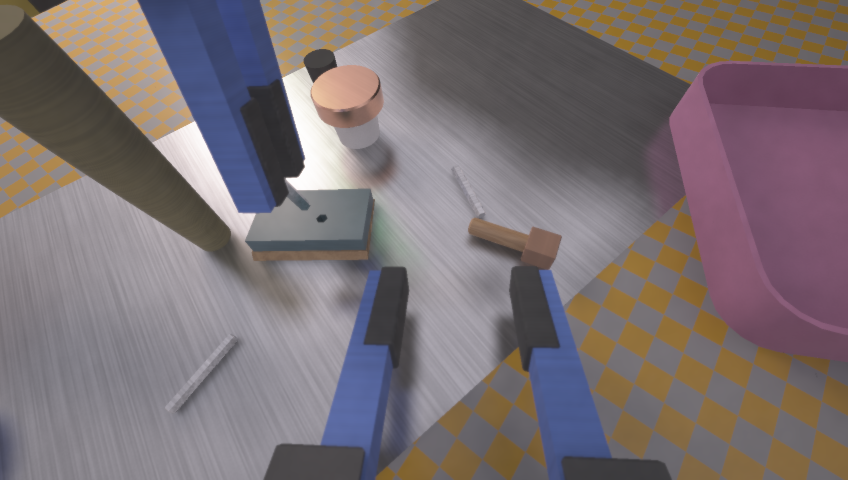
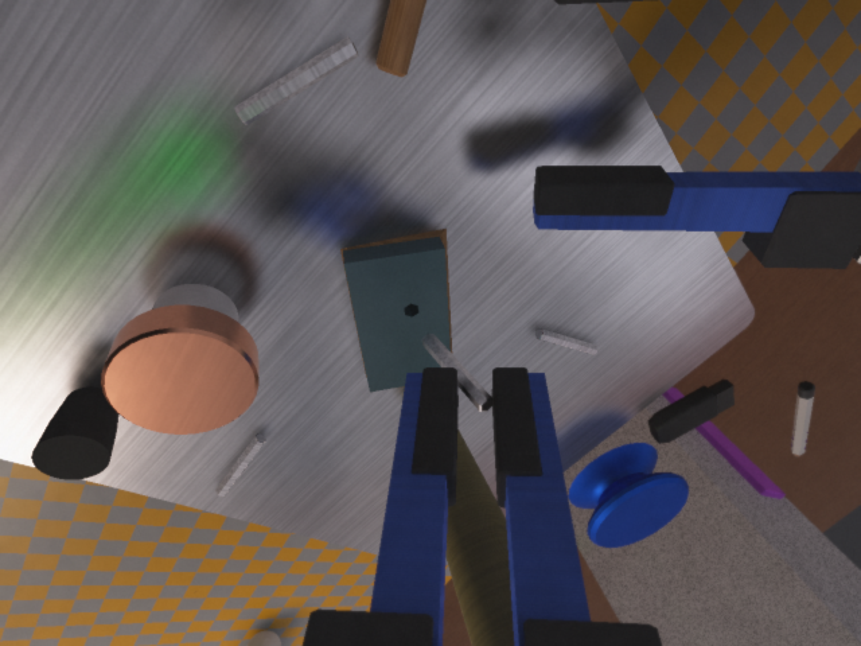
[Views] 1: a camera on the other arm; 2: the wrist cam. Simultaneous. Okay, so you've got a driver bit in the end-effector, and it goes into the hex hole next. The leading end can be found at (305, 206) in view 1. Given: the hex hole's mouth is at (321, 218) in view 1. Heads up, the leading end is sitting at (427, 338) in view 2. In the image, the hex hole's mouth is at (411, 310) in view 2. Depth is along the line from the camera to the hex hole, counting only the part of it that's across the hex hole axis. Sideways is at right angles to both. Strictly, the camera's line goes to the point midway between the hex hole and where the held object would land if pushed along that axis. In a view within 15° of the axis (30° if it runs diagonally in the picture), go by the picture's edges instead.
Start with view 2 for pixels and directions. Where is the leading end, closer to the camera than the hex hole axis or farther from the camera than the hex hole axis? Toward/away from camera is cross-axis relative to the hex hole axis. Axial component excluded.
Farther

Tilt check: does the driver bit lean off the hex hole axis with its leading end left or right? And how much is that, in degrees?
18° left

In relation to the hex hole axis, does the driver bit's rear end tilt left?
No

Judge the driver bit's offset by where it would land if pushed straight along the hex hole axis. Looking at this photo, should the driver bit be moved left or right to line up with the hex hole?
It should be moved left.

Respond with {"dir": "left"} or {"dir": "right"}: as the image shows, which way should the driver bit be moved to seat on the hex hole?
{"dir": "left"}
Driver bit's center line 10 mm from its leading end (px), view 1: (296, 197)
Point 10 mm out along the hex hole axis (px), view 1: (315, 206)
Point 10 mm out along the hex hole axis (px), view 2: (415, 326)
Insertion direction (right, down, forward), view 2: [-0.19, -0.58, 0.79]
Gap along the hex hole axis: 14 mm
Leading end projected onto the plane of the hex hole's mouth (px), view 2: (420, 316)
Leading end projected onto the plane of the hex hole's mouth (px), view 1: (314, 223)
